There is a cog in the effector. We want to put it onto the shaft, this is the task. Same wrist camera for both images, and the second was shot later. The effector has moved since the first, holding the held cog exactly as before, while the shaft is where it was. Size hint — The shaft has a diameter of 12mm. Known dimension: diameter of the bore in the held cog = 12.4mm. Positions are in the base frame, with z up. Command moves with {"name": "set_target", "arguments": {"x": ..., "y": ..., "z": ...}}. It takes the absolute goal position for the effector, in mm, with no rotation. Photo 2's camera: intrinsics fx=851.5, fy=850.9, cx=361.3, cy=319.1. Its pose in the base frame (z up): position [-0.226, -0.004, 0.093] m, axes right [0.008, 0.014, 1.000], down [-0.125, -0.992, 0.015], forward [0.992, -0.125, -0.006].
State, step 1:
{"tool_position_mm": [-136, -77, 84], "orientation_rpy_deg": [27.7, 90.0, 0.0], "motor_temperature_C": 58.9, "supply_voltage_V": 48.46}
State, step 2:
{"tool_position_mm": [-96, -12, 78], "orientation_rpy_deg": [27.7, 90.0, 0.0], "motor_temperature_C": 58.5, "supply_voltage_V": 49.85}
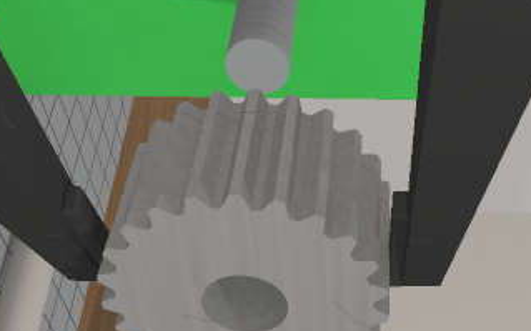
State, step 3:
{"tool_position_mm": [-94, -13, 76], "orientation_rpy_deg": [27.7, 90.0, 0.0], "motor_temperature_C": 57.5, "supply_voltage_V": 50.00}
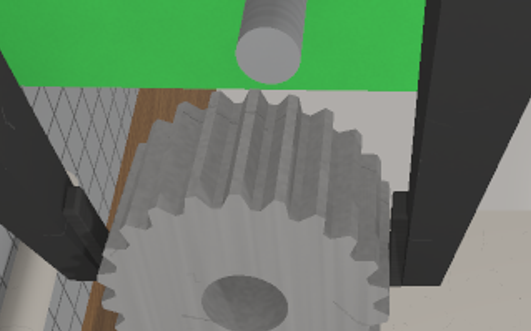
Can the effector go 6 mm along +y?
{"name": "set_target", "arguments": {"x": -94, "y": -7, "z": 76}}
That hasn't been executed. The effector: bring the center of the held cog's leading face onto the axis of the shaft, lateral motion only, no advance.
{"name": "set_target", "arguments": {"x": -96, "y": -11, "z": 74}}
